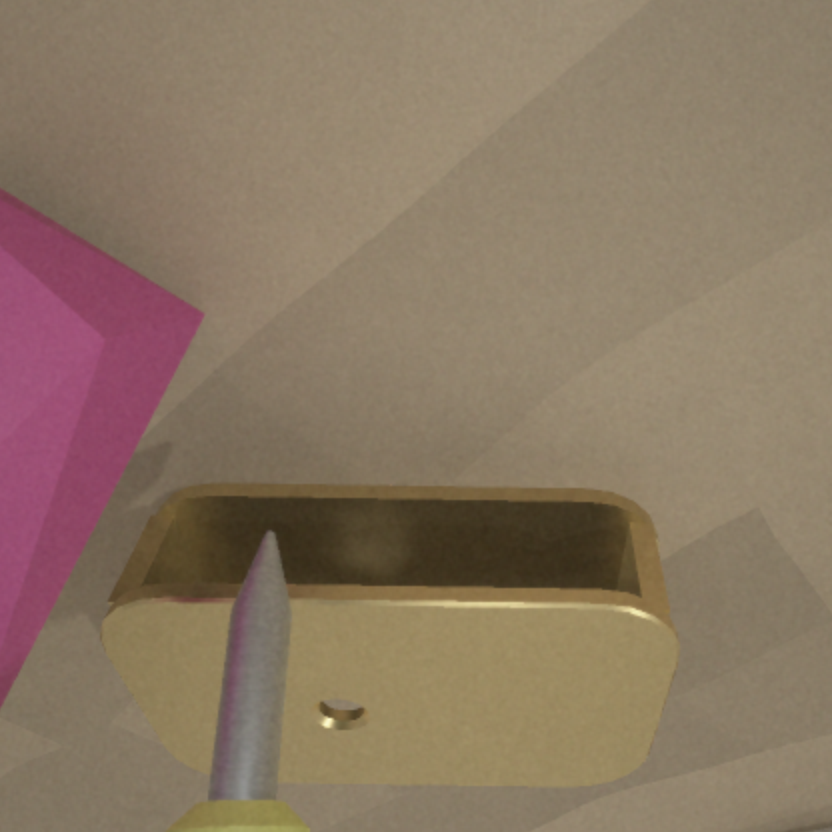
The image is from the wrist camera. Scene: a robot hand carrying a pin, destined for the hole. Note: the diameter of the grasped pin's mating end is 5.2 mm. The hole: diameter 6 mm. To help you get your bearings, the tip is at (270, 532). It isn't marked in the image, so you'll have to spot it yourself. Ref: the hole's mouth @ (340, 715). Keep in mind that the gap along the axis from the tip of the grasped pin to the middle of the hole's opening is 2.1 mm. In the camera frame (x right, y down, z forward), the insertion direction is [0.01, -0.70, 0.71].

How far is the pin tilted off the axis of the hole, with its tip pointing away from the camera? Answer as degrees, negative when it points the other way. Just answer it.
-18
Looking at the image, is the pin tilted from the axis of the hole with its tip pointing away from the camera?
No
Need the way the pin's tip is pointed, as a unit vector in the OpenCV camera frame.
[-0.04, -0.90, 0.43]
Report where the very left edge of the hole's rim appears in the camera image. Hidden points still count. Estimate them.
(317, 711)
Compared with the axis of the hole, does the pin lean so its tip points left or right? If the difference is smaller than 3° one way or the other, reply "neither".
Left
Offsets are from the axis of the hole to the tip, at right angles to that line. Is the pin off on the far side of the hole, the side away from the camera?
No
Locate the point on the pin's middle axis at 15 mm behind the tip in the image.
(253, 692)
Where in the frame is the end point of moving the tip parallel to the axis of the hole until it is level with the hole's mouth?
(275, 517)
